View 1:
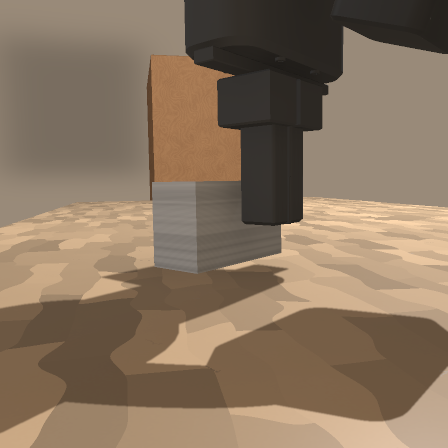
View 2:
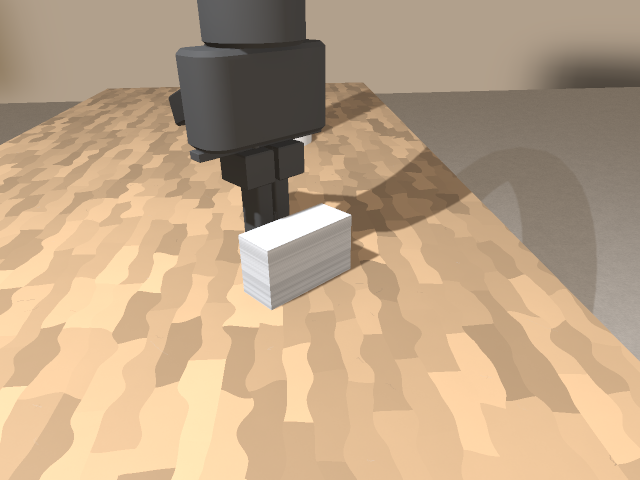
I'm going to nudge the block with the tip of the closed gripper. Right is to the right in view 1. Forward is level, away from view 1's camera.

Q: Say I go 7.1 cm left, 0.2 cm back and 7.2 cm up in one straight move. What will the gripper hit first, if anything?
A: The block
